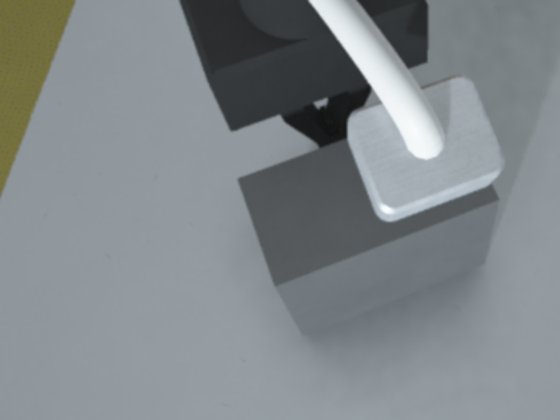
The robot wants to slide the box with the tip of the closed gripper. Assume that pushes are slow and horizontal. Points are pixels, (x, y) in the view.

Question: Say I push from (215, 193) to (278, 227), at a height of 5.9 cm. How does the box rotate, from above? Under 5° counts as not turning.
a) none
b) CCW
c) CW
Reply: b
